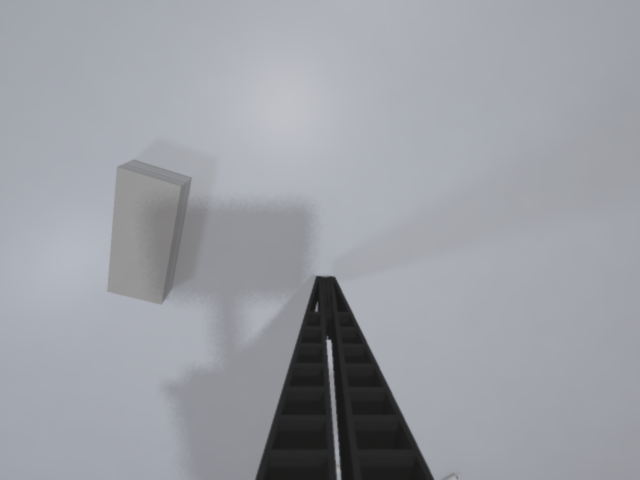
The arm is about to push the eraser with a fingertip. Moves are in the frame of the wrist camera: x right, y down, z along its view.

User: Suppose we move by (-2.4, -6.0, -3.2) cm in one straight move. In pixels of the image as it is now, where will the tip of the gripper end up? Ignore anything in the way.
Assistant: (265, 141)

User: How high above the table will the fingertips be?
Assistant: 0.9 cm

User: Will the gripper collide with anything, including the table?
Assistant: No

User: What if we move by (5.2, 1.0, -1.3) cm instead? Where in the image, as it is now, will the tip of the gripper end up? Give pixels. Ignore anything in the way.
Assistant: (442, 314)
